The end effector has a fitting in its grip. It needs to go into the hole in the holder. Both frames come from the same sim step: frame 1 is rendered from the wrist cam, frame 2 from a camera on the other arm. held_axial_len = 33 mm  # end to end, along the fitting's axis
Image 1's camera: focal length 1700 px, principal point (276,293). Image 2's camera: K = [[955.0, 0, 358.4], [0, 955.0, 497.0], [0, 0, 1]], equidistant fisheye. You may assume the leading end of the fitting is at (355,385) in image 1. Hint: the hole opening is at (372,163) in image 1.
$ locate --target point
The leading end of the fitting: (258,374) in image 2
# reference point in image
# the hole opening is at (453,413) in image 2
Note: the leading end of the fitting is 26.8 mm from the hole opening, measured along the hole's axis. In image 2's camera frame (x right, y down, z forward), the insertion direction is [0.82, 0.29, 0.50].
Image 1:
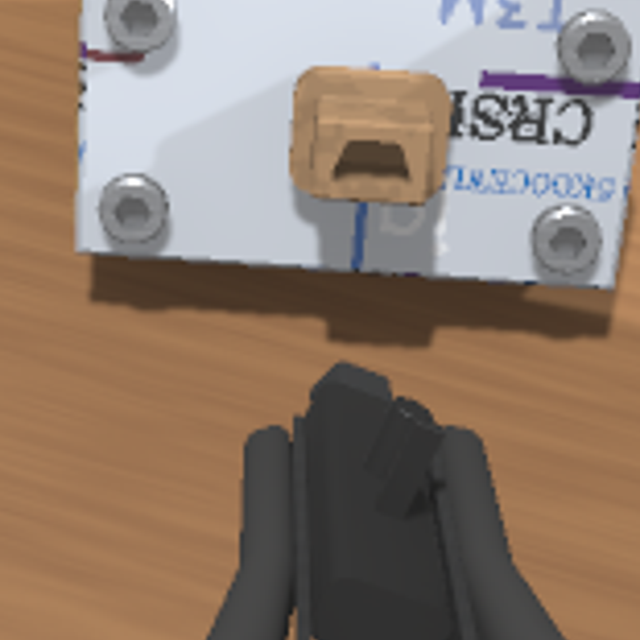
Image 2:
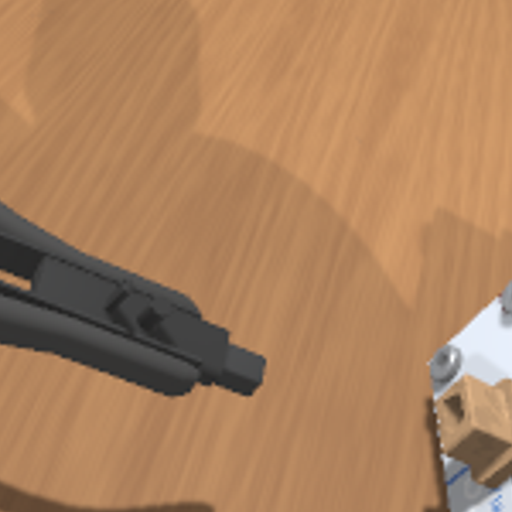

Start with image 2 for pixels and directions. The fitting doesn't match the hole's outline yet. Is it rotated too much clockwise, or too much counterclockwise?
It's rotated too much clockwise.
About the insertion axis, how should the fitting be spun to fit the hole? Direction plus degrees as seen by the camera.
CCW 18°
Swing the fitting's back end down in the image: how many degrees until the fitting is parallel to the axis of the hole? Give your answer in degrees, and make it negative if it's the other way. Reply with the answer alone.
0
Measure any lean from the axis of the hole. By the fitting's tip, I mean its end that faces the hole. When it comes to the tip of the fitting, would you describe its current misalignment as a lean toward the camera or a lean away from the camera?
Away
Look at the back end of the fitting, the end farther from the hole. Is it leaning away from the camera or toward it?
Toward it
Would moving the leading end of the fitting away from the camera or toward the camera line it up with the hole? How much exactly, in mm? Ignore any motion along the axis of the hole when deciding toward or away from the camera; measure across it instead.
toward, 7 mm
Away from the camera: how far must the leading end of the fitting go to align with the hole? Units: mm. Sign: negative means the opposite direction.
-7
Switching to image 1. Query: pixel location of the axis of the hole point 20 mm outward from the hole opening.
(381,246)
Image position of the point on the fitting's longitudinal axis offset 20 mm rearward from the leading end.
(369,516)
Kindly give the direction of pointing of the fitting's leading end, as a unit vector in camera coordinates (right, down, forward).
[0.00, -0.37, 0.93]
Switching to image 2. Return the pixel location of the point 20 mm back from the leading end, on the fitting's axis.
(125,321)
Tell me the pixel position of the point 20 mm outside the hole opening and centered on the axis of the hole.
(336,362)
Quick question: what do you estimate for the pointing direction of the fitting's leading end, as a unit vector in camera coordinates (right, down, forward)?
[0.80, 0.29, 0.52]
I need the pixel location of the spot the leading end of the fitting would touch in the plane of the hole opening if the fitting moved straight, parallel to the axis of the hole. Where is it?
(415,437)
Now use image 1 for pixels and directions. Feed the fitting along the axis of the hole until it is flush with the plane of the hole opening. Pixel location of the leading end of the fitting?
(348,254)
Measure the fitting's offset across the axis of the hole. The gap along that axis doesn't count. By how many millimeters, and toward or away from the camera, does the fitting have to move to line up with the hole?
8 mm toward the camera.
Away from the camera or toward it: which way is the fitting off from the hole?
away
